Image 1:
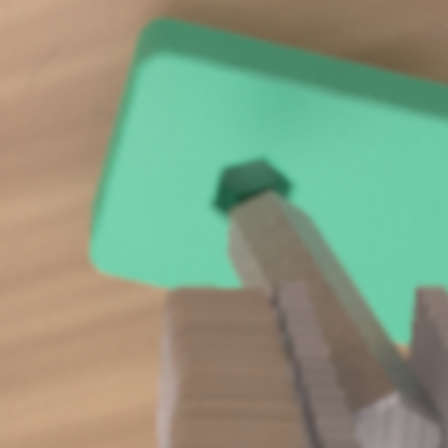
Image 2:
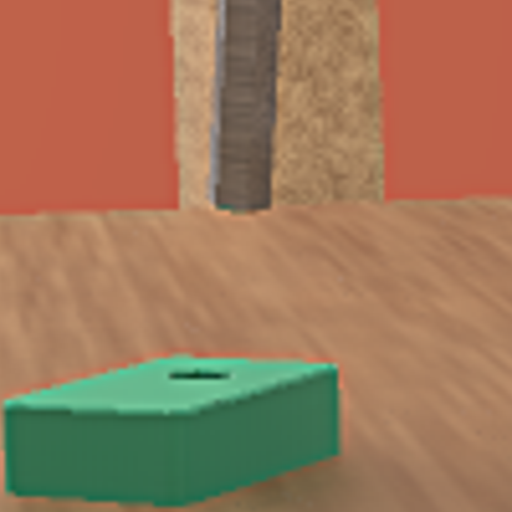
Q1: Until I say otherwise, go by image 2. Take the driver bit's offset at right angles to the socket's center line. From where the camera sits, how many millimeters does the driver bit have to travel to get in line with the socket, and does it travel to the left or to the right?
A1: 5.3 mm, to the left

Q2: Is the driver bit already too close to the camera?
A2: Yes

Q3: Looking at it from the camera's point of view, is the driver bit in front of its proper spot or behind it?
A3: front

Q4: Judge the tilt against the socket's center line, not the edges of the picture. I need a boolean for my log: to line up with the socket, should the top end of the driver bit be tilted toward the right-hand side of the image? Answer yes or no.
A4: no

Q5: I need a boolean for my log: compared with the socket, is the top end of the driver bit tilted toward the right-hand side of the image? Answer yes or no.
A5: yes

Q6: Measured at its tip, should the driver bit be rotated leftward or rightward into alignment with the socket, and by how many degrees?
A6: Rightward, 5°

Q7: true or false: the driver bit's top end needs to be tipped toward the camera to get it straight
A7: false

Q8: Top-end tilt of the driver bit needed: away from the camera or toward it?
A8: The top end needs tilting 8° away from the camera.
